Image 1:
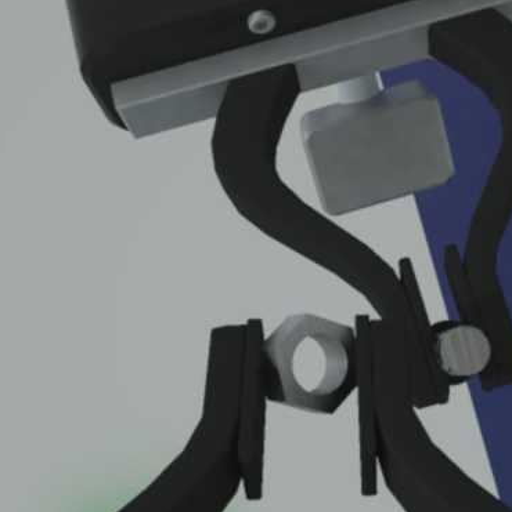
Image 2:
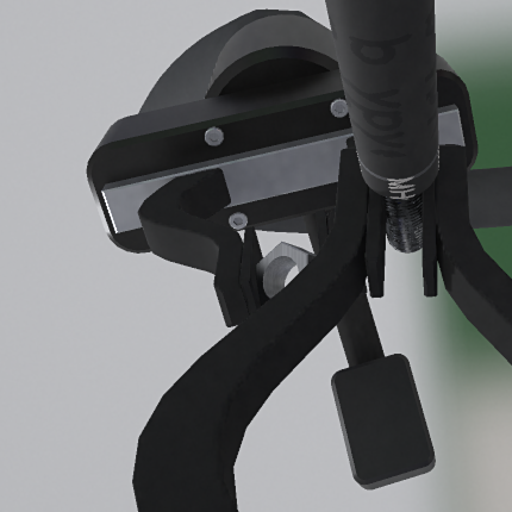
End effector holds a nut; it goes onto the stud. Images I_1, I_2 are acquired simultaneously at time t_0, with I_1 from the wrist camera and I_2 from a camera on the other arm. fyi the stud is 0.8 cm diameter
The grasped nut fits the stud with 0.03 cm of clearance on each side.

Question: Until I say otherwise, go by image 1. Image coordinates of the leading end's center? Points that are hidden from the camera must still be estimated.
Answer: (299, 364)

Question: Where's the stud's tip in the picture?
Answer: (465, 350)

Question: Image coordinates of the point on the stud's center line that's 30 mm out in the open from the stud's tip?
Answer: (491, 346)

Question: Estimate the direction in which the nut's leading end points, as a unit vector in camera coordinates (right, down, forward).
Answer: [-0.47, 0.03, 0.88]

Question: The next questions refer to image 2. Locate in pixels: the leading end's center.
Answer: (280, 278)

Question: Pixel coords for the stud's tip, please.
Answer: (408, 234)

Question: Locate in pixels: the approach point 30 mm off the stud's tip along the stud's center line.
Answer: (414, 288)

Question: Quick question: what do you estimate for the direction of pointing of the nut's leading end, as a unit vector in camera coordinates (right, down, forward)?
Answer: [-0.49, -0.29, -0.82]

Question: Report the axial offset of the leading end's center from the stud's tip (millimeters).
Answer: 9.2 mm

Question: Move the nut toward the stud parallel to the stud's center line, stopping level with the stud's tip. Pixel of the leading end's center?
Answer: (271, 261)

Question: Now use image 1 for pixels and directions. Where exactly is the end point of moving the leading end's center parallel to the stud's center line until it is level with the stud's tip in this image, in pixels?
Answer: (303, 364)

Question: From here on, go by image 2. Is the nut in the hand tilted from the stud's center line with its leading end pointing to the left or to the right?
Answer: Left

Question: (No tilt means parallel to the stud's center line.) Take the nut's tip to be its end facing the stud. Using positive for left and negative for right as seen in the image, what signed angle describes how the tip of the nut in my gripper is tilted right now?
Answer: 28°

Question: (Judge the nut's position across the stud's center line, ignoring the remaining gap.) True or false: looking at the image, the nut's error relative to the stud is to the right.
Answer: False

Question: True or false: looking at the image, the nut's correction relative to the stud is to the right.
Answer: True
